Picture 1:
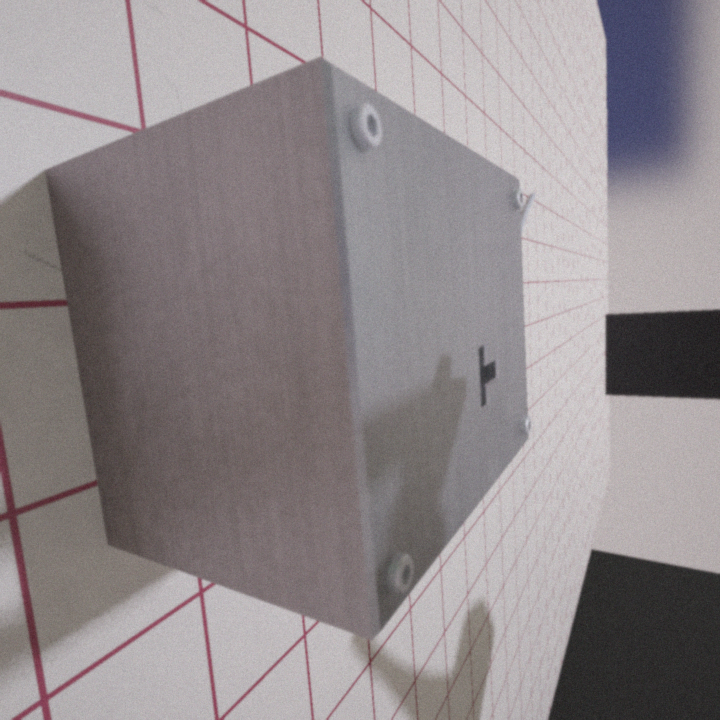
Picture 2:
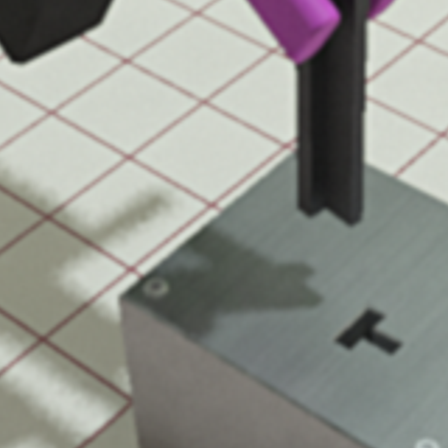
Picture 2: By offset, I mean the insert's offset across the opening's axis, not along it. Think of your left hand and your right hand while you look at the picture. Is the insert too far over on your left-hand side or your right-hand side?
It's too far over on the left-hand side.

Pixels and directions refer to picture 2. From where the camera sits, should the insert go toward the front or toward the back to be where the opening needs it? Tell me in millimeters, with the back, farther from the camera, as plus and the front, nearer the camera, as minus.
-12.3 mm

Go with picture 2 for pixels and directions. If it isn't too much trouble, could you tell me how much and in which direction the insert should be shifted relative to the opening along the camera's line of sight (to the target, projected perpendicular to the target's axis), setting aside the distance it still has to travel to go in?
12.3 mm toward the camera

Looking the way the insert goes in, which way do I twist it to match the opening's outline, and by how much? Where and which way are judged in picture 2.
Counterclockwise, 9°

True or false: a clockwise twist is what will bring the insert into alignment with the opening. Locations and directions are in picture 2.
False

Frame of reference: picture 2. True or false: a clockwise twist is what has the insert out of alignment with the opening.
True
